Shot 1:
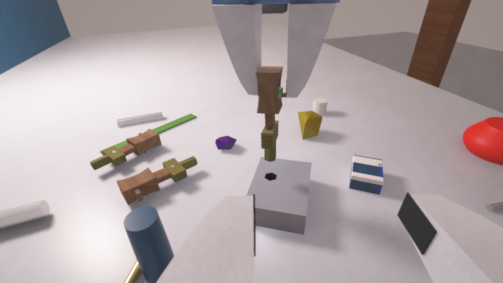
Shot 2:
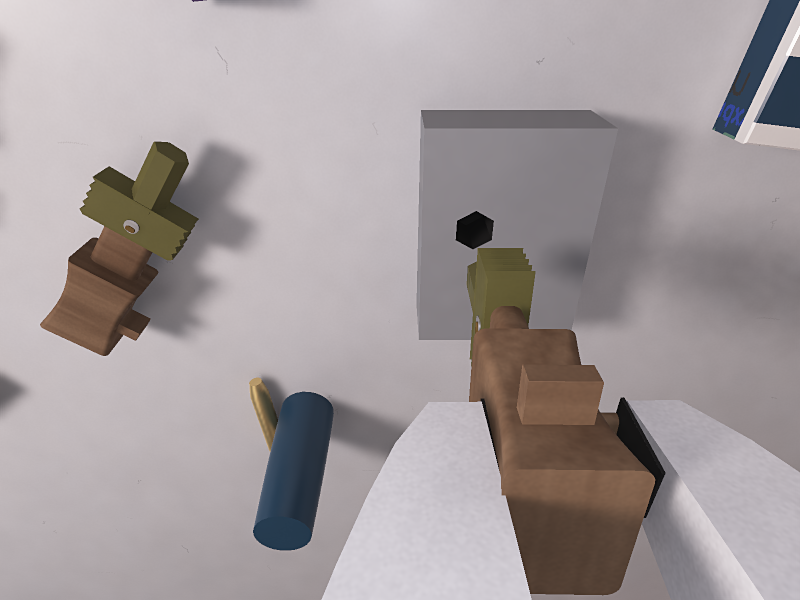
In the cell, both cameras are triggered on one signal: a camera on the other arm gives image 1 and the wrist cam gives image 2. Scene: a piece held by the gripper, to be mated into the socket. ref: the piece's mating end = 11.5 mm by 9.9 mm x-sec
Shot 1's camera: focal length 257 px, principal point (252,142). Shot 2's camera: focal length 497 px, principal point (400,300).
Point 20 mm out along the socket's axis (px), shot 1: (270,160)
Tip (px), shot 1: (270,158)
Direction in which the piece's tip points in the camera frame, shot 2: [0.02, -0.47, 0.88]
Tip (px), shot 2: (484,274)
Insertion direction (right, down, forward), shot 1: [0.03, 0.84, 0.54]
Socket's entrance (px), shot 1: (270,176)
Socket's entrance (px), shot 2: (474,230)

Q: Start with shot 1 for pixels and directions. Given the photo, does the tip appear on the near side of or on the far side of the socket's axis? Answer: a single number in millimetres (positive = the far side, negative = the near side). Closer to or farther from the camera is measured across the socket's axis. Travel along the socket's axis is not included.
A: -2.5

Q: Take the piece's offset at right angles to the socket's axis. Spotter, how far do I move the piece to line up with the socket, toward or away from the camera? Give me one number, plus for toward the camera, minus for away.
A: -2.5 mm
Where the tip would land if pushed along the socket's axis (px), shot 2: (473,237)

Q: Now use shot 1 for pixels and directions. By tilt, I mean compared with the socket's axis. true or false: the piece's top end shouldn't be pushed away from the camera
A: true

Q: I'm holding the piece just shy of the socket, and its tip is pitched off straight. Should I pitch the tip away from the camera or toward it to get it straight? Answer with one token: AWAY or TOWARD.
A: AWAY
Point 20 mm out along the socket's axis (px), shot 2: (484,260)
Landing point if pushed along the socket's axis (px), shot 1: (270,178)
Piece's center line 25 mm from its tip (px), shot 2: (498,319)
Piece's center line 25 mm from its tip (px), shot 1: (270,134)

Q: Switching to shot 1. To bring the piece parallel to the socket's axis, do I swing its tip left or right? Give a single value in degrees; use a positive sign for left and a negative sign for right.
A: 1
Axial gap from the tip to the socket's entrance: 23.5 mm

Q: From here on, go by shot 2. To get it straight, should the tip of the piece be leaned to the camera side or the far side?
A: Lean it 5° to the camera side.

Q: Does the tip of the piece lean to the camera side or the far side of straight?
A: It leans to the far side, by 5°.
